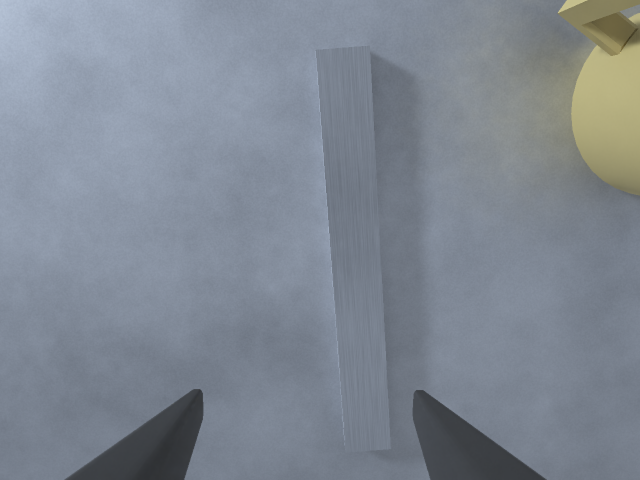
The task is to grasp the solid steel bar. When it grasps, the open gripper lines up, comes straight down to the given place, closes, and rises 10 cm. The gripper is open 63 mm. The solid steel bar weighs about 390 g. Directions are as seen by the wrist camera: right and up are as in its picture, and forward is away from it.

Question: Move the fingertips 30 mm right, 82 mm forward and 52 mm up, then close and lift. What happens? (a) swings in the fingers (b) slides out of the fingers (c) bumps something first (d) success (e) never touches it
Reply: d

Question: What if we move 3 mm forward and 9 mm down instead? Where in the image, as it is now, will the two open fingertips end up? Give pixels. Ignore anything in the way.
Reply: (205, 428) and (411, 429)

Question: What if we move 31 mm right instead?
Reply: (305, 402) and (514, 403)

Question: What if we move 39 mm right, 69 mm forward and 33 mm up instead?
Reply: (328, 275) and (473, 276)

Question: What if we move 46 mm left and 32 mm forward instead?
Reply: (94, 375) and (269, 376)

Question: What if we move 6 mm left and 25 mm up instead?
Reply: (183, 320) and (393, 321)

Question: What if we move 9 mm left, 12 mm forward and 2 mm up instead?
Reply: (183, 386) and (378, 387)

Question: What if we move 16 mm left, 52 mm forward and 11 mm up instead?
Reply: (192, 333) and (350, 334)

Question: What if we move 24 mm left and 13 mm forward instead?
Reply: (138, 390) and (332, 391)
